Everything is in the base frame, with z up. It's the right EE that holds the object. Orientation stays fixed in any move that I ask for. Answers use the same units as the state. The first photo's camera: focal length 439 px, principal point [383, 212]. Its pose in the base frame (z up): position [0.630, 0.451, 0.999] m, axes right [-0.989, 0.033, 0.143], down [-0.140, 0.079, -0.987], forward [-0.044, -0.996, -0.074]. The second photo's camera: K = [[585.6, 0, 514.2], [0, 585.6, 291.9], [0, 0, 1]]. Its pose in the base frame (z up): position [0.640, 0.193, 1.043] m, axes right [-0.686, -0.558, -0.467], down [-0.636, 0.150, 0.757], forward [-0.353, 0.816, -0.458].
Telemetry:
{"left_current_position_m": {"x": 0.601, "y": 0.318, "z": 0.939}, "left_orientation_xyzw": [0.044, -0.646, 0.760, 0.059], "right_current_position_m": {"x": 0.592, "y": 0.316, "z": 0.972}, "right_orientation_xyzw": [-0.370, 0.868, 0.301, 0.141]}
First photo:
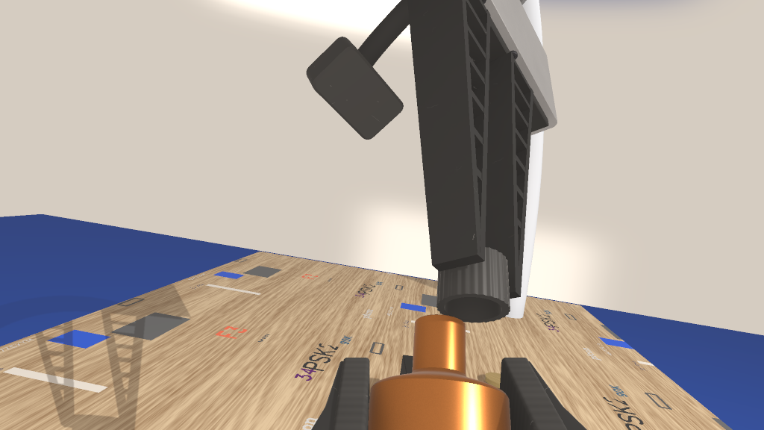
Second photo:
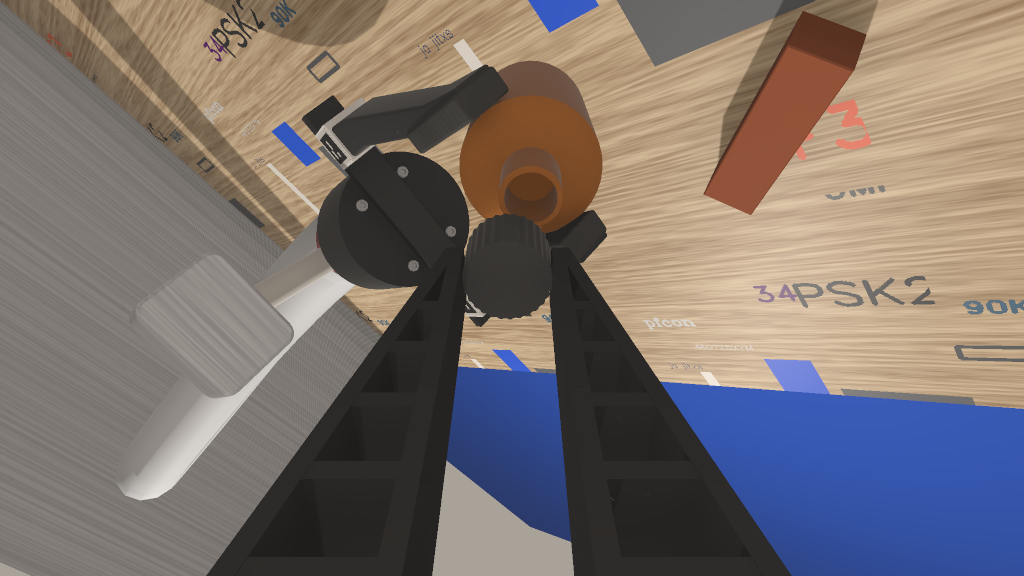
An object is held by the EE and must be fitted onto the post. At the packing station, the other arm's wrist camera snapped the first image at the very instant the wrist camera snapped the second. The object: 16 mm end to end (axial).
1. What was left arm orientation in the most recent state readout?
[0.044, -0.646, 0.760, 0.059]
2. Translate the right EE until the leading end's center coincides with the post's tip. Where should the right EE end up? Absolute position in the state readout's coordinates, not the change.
{"x": 0.599, "y": 0.305, "z": 0.963}
